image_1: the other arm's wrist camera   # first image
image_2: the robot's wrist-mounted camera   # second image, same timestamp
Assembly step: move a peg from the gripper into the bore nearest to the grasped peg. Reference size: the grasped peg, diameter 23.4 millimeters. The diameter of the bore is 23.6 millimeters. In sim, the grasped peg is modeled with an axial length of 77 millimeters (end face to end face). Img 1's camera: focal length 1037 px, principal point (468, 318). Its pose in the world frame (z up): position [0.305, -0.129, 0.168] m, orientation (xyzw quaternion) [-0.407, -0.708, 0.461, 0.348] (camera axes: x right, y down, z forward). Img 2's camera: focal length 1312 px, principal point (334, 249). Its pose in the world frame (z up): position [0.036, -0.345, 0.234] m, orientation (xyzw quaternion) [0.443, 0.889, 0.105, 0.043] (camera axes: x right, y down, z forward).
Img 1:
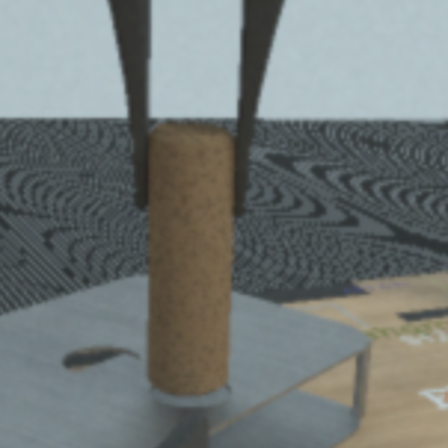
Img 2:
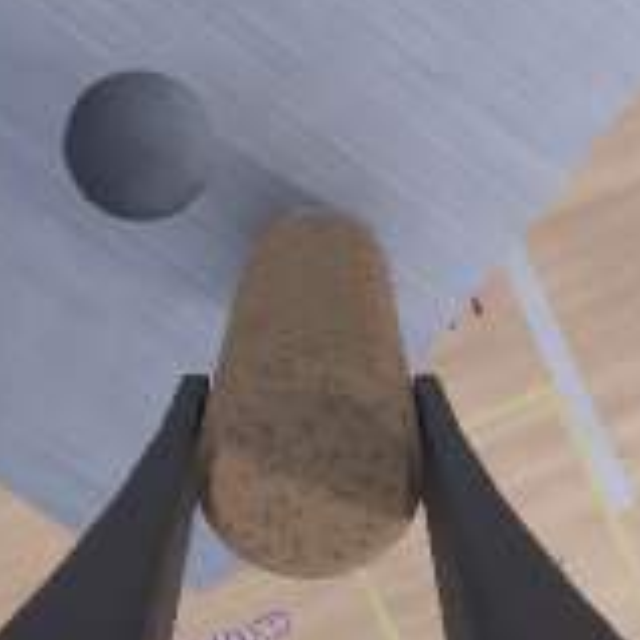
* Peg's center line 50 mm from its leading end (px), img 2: (312, 389)
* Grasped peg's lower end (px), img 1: (188, 383)
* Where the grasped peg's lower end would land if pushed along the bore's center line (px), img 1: (188, 390)
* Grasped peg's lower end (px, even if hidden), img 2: (316, 283)

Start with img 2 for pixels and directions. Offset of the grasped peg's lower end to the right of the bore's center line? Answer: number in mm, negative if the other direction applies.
-0.9

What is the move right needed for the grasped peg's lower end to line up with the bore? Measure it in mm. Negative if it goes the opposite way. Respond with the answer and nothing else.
0.9
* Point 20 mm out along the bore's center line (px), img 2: (322, 314)
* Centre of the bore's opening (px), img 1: (191, 390)
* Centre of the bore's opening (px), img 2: (321, 279)
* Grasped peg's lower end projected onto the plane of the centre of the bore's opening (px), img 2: (315, 279)
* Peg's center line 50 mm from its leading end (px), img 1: (191, 223)
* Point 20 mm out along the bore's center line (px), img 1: (193, 329)
